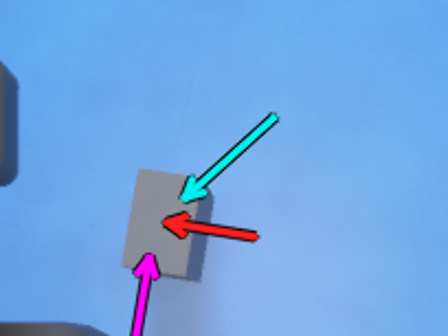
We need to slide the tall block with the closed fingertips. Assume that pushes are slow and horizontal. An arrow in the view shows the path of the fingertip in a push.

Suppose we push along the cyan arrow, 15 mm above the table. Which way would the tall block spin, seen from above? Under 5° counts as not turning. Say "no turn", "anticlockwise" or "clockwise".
anticlockwise
